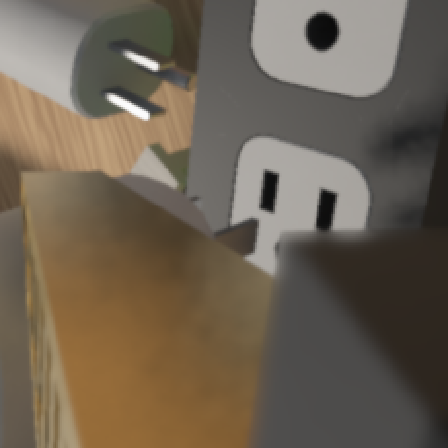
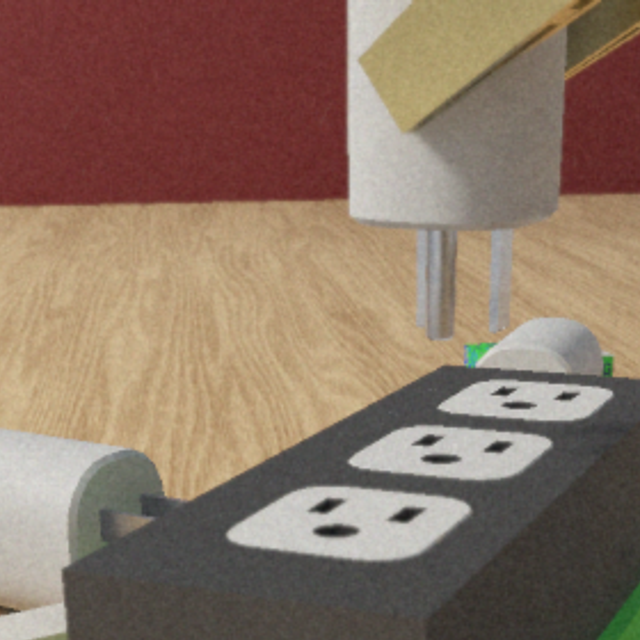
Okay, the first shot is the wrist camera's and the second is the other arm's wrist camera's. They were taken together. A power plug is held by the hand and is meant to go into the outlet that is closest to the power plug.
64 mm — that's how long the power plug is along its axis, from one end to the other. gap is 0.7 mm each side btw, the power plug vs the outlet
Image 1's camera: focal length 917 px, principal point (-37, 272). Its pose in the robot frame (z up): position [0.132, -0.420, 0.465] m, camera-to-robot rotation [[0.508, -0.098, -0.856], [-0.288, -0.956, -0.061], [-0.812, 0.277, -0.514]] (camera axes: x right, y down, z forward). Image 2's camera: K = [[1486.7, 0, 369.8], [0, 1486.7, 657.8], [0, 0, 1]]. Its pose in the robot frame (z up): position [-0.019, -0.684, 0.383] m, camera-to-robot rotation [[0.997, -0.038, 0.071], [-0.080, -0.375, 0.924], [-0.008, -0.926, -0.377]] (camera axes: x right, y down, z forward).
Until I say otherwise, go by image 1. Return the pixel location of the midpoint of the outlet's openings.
(292, 226)
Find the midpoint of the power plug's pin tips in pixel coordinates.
(222, 249)
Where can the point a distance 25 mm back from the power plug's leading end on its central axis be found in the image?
(124, 289)
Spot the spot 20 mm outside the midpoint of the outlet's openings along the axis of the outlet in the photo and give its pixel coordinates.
(223, 253)
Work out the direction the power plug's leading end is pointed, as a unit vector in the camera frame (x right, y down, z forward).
[0.81, -0.28, 0.52]
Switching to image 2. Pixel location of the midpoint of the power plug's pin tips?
(452, 332)
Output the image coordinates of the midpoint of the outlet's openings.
(453, 450)
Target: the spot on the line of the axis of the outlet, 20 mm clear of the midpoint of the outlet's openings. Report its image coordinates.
(454, 330)
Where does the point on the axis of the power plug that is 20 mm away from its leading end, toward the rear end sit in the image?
(455, 205)
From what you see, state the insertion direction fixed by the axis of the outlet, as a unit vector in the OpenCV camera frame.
[0.01, 0.93, 0.38]
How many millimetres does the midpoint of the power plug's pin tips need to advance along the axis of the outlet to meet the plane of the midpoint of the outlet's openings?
20 mm
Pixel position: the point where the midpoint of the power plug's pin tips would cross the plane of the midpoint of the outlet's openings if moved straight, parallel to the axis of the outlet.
(450, 449)
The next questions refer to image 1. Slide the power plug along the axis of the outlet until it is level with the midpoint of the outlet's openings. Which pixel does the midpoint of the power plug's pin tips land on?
(290, 222)
